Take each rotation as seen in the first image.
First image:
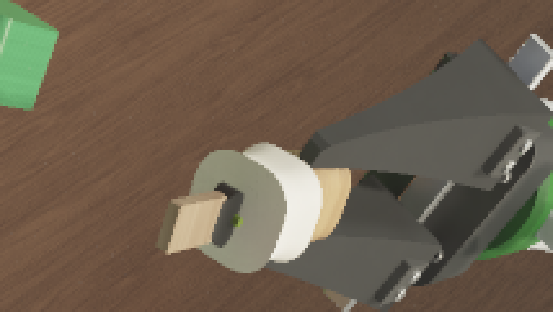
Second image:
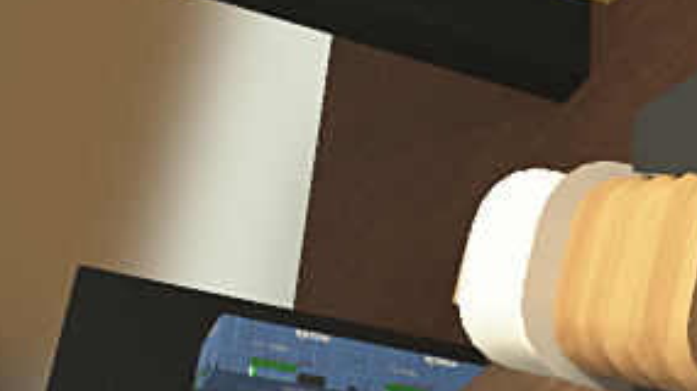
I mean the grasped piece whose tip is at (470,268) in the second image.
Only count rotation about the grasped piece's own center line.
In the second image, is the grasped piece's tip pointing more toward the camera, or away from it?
Away
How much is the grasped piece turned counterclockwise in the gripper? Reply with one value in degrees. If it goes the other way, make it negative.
+16.3
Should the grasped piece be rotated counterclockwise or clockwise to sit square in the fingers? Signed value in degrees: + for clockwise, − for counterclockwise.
+16.3
